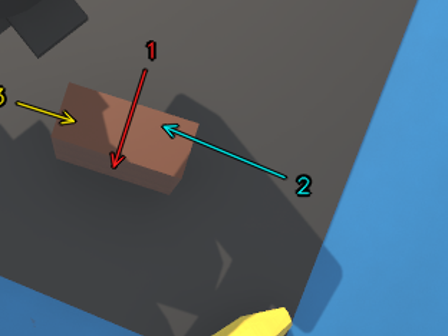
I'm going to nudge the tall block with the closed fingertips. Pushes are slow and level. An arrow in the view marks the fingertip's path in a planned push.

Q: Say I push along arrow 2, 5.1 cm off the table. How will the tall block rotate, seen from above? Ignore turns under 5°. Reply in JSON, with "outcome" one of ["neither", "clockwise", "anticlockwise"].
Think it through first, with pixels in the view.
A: The push goes from (285, 177) to (164, 126).
In the view, it goes mostly left.
The center of mass is at (122, 142). Projected to the push's height, it's at (123, 136).
The push's line passes above the center of mass.
Pushing left, above the center of mass, turns it counterclockwise.
Answer: {"outcome": "anticlockwise"}
